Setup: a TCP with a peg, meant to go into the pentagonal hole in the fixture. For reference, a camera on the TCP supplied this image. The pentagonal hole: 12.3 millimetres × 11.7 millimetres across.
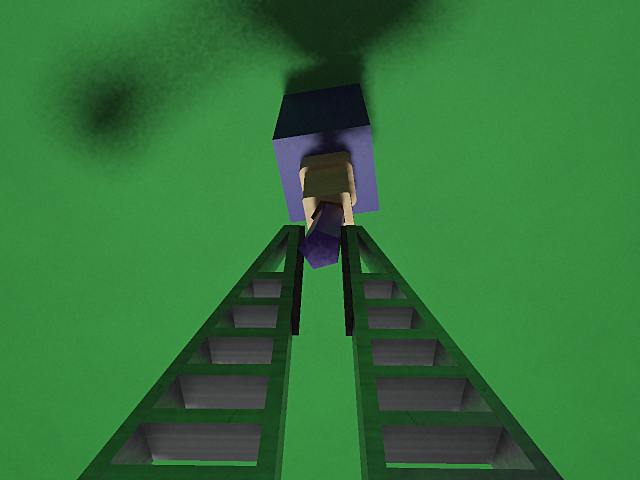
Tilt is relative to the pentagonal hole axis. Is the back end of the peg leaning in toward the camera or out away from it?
toward
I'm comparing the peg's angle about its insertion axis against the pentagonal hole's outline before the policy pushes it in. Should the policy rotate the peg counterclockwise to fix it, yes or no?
Yes.
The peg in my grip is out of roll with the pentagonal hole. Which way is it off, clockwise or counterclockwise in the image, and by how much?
Clockwise, by 9°.
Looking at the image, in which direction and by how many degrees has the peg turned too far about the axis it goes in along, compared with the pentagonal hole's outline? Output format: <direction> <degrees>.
clockwise 9
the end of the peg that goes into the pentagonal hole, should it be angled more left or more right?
left
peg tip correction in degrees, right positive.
-4
